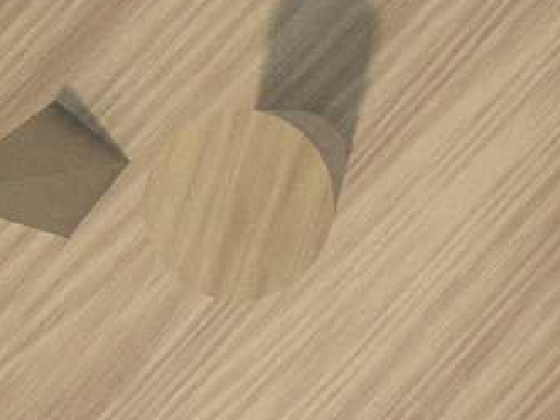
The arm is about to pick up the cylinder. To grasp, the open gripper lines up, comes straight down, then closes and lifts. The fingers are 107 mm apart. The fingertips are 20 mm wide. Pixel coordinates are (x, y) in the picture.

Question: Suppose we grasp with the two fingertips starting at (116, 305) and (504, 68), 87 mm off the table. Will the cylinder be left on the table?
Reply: No.
